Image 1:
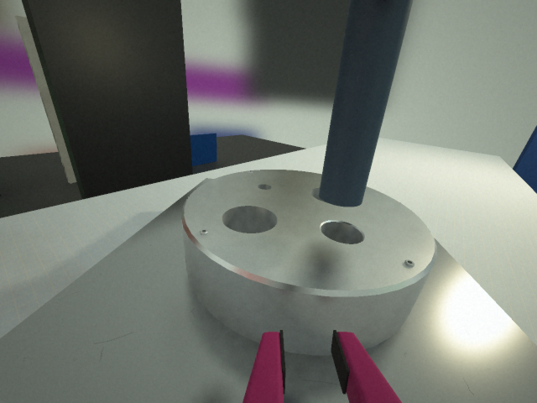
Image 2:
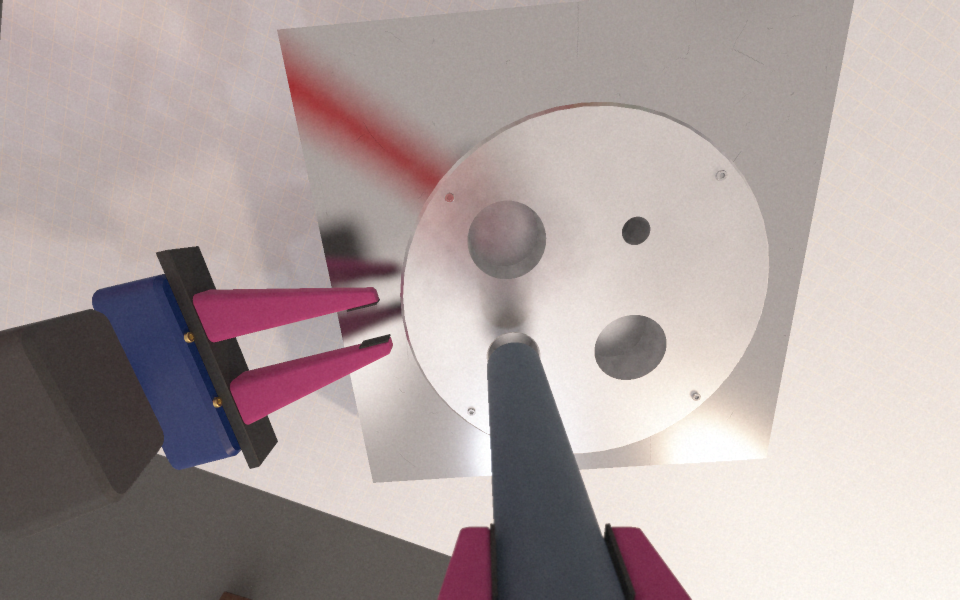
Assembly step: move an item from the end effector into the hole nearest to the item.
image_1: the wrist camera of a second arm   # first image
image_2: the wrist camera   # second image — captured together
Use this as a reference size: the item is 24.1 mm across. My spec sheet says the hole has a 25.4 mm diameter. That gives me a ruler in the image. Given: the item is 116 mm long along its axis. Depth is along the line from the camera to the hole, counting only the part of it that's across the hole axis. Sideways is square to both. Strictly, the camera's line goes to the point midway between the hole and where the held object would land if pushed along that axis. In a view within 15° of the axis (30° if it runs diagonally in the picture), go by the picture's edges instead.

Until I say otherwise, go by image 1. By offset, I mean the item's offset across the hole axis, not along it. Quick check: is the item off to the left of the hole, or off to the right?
It's off to the left.
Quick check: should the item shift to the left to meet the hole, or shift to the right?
It should shift to the right.
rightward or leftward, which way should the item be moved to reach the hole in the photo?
rightward
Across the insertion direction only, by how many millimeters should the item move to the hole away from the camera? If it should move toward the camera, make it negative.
+2.5 mm
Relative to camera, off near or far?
Near
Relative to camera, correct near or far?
Far
